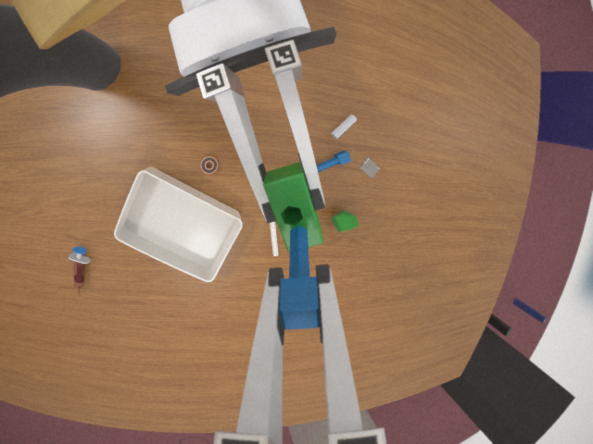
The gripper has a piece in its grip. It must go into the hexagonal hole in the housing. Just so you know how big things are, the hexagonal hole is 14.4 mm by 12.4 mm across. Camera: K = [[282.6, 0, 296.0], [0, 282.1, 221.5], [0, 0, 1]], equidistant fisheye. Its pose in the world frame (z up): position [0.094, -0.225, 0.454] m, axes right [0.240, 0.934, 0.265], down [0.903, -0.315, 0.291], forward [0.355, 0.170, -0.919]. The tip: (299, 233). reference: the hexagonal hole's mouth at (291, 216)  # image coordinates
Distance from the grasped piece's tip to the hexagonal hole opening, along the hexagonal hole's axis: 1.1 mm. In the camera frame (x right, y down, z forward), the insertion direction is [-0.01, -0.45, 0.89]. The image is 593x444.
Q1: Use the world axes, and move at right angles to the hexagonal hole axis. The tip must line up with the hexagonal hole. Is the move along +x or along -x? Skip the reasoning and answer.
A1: -x
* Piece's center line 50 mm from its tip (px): (300, 294)
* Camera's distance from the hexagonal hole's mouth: 17.4 cm

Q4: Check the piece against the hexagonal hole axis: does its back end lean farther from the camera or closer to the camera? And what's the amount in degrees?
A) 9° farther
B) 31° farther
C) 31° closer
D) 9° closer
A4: A

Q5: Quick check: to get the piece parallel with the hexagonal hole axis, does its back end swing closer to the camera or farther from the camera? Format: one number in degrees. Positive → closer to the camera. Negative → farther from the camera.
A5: 9

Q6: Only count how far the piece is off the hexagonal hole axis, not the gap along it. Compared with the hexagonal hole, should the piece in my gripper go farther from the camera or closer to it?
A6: It should go closer to the camera.

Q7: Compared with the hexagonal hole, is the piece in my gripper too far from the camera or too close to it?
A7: It's too far from the camera.
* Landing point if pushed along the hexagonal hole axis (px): (299, 232)
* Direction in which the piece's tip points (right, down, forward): [0.00, -0.59, 0.81]
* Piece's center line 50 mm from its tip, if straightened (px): (300, 283)

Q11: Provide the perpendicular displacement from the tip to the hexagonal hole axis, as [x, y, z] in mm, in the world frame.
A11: [-12.2, -1.8, 0.6]

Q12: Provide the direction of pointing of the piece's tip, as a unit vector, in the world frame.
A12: [-0.24, 0.32, -0.92]

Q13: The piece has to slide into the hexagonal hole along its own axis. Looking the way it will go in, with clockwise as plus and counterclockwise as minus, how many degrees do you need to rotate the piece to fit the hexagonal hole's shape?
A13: -12°

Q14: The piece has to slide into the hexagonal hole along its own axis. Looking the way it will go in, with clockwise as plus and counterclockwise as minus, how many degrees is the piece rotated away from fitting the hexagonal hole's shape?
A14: +12°

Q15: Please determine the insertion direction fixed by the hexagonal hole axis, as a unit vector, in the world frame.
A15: [-0.09, 0.28, -0.95]
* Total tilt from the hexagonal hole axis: 9°
